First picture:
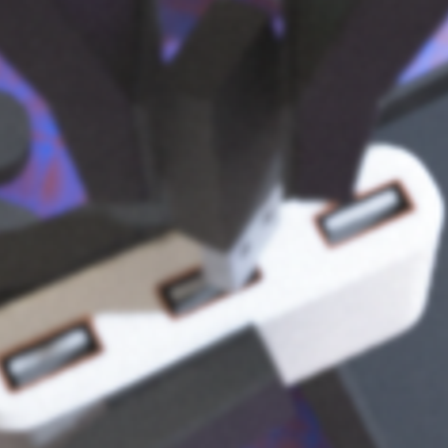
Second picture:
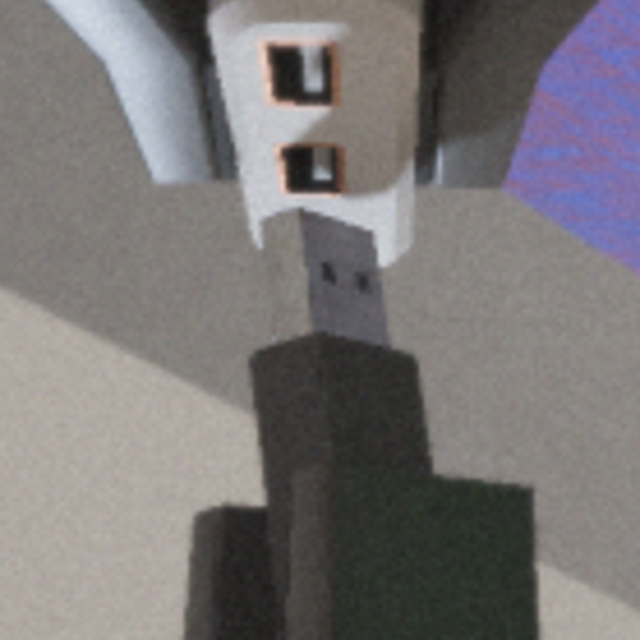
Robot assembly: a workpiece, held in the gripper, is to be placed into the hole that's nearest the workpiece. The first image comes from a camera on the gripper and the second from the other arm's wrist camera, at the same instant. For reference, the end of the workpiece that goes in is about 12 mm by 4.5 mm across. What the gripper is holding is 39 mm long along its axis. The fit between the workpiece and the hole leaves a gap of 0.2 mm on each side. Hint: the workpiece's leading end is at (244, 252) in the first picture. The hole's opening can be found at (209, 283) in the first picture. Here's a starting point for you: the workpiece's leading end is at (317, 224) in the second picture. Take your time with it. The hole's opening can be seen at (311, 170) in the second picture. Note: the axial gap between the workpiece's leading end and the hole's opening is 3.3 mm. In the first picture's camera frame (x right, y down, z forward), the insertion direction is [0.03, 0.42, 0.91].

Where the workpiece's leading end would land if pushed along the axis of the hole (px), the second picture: (318, 190)
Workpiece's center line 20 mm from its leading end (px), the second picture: (346, 442)
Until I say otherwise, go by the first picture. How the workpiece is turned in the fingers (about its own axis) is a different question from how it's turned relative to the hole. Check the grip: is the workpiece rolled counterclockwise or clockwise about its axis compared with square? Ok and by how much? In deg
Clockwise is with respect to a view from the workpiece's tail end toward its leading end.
Clockwise, 30°
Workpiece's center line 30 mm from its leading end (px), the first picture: (221, 100)
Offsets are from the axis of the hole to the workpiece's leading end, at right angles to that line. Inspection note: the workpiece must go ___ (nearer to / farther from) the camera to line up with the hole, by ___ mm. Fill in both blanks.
Nearer to, 2.3 mm
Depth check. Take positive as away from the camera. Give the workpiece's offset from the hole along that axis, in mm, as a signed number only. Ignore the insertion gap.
+2.3
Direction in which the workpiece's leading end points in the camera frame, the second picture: [-0.13, -0.94, 0.32]
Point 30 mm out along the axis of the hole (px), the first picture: (198, 170)
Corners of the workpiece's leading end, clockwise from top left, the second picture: (256, 219), (297, 204), (375, 229), (335, 243)
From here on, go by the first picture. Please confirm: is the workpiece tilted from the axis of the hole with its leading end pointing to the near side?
Yes
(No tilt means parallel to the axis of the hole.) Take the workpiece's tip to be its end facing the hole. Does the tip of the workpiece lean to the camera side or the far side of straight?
It leans to the camera side, by 9°.
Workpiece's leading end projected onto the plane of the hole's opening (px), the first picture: (245, 263)
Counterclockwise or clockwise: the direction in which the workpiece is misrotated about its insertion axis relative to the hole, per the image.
counterclockwise
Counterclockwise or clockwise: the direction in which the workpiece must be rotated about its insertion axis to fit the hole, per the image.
clockwise
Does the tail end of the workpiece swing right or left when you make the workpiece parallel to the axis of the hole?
Right
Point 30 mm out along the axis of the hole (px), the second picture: (298, 510)
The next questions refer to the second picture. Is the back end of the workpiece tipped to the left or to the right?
right
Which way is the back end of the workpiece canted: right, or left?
It's canted right.
